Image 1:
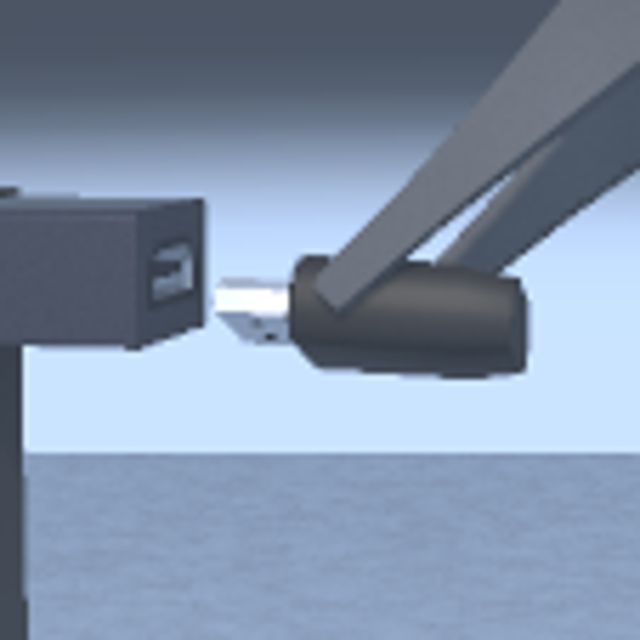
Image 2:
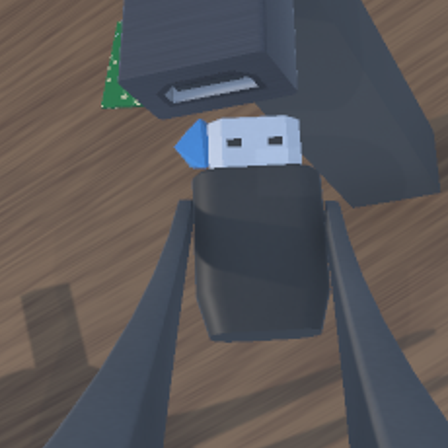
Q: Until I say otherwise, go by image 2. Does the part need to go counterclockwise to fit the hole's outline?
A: Yes

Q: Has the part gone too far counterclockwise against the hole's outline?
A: No

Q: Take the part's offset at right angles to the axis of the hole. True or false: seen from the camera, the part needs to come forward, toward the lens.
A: True

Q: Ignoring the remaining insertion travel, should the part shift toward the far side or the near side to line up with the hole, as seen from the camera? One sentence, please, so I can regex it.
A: It should shift toward the near side.

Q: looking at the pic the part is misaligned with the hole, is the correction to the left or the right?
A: to the left

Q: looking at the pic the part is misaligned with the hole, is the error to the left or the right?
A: to the right

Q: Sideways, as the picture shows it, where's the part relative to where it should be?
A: Too far right

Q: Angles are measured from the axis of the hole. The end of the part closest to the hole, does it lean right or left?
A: It leans left.

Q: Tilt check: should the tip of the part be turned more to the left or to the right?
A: right
